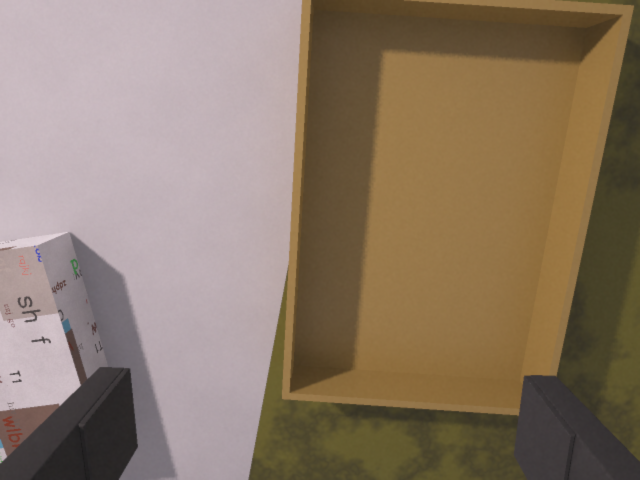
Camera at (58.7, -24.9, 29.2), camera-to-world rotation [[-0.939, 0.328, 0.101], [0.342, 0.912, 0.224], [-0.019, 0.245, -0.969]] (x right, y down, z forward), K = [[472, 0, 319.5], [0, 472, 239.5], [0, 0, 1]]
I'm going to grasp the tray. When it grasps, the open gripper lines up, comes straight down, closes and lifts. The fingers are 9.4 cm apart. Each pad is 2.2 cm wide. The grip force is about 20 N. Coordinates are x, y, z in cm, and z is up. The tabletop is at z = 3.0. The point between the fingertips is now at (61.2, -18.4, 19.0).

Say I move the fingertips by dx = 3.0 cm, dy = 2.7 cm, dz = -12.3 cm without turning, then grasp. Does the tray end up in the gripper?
No.

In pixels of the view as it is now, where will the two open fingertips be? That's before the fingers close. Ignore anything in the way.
(199, 328) and (380, 331)

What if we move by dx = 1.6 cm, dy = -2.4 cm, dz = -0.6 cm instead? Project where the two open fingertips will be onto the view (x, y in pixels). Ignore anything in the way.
(47, 331) and (422, 337)
